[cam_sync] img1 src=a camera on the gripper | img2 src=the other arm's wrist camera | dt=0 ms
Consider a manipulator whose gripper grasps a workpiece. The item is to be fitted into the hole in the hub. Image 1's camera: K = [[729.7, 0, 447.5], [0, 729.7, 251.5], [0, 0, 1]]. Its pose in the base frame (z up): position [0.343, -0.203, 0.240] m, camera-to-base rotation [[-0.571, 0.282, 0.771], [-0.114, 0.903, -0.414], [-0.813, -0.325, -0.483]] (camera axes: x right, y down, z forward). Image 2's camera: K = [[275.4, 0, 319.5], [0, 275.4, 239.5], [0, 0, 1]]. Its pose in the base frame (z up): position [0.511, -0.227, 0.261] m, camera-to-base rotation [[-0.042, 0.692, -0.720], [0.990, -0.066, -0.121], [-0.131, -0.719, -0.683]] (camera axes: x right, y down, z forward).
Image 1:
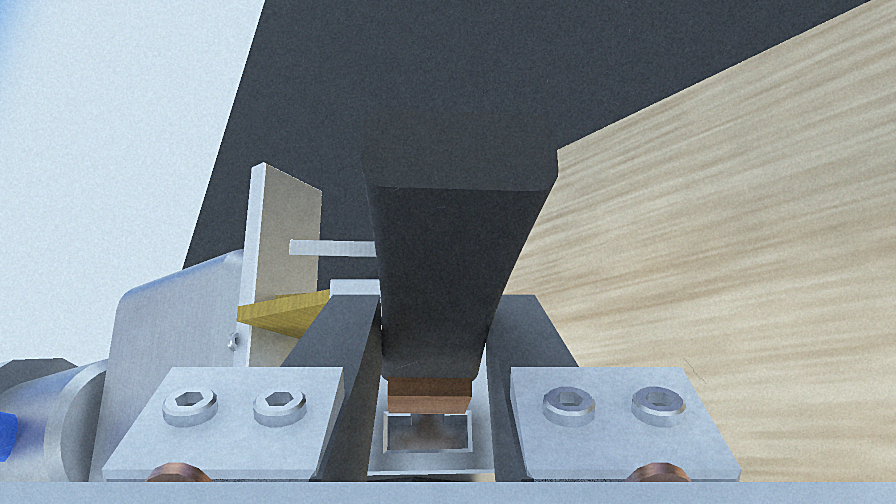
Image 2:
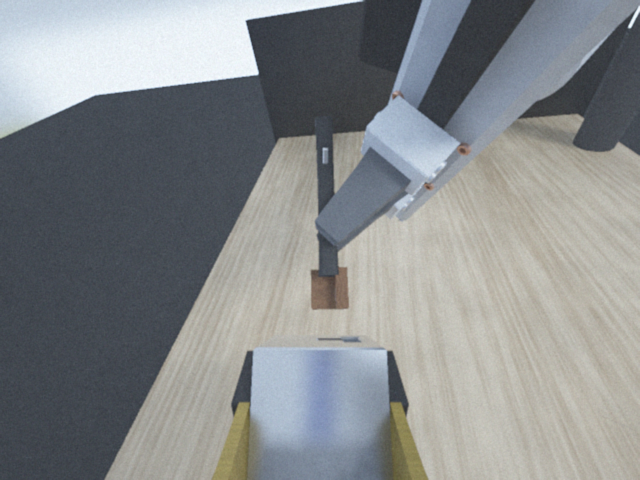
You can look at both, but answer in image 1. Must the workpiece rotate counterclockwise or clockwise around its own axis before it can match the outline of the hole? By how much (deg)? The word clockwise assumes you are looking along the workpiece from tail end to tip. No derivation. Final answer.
Counterclockwise, 1 degree
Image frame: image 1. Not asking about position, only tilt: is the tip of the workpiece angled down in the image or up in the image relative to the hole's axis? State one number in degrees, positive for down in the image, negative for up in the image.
1
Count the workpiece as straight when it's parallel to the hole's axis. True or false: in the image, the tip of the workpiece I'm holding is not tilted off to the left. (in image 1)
False
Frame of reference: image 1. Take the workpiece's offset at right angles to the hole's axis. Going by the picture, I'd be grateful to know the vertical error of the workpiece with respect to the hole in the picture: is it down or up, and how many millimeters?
Up, 3.6 mm
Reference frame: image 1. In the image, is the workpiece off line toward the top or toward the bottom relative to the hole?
Toward the top
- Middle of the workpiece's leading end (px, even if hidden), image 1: [426, 377]
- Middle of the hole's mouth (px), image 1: [427, 407]
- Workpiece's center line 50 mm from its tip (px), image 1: [441, 275]
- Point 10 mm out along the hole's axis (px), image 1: [427, 397]
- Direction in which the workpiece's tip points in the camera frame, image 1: [-0.06, 0.40, 0.91]
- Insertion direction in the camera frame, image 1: [-0.03, 0.38, 0.92]
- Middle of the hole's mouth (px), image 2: [339, 339]
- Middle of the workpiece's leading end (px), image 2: [329, 309]
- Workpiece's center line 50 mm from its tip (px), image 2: [325, 187]
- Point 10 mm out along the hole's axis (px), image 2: [339, 311]
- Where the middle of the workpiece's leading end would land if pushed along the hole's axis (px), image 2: [329, 339]
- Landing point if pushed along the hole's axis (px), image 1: [426, 389]
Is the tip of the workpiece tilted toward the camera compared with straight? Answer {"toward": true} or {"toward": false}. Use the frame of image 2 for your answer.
{"toward": true}
